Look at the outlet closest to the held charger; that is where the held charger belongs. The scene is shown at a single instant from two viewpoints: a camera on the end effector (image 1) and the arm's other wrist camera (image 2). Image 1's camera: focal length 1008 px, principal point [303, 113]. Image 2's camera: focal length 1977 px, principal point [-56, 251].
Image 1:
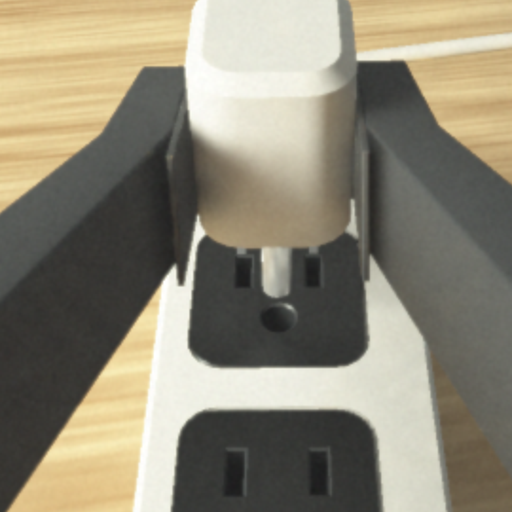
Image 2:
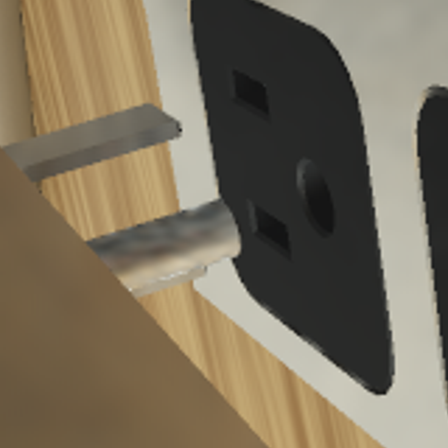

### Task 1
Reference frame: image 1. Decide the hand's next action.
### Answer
It's lined up and straight, so guide it straight in.
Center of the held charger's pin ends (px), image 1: [277, 263]
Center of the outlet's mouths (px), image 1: [278, 291]
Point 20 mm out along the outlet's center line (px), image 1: [278, 210]
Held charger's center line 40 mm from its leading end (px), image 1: [272, 77]
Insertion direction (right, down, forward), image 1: [-0.01, 0.79, 0.62]
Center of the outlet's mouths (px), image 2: [284, 178]
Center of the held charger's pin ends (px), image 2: [204, 204]
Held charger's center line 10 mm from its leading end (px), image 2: [92, 240]
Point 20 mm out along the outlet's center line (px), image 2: [61, 246]
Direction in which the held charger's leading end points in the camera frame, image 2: [0.94, -0.29, 0.18]
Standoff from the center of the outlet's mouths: 7.3 mm
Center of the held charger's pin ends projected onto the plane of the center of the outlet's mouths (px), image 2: [284, 180]
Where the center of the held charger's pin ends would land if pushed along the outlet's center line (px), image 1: [277, 291]
